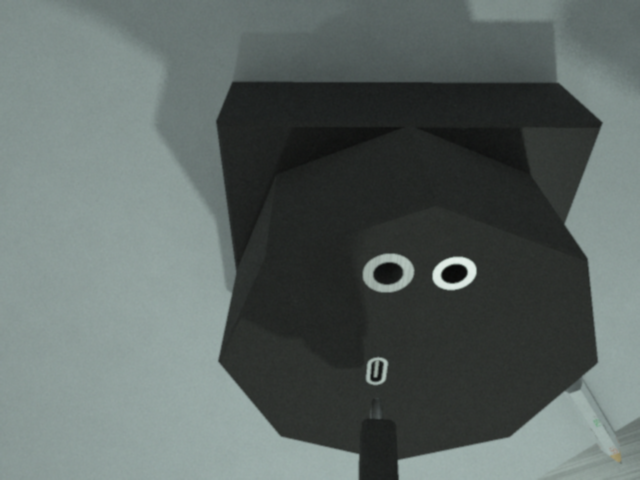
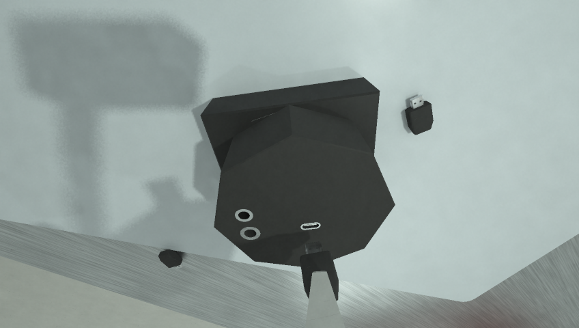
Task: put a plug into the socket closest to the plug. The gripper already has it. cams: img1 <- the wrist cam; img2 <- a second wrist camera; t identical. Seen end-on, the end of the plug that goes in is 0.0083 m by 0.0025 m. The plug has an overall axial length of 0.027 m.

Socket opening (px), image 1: (376, 371)
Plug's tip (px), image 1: (376, 406)
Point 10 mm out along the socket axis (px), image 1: (380, 405)
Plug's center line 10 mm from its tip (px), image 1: (377, 447)
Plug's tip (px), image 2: (312, 243)
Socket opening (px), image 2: (310, 226)
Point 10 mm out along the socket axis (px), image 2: (312, 241)
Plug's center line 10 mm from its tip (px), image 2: (316, 262)
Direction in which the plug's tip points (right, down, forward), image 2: [-0.12, -0.61, 0.79]
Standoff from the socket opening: 10.4 mm
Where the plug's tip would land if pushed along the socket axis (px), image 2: (310, 227)
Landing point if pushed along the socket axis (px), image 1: (372, 370)

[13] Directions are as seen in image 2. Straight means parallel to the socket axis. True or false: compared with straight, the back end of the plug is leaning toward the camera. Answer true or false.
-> false

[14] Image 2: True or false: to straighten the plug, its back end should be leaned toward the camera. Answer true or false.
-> true

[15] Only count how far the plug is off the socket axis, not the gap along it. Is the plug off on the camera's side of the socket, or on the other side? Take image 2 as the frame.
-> the other side

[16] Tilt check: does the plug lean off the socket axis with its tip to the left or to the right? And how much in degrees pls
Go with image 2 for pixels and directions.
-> 4° left

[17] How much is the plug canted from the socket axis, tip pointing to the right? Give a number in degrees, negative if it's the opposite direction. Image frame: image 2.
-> -4
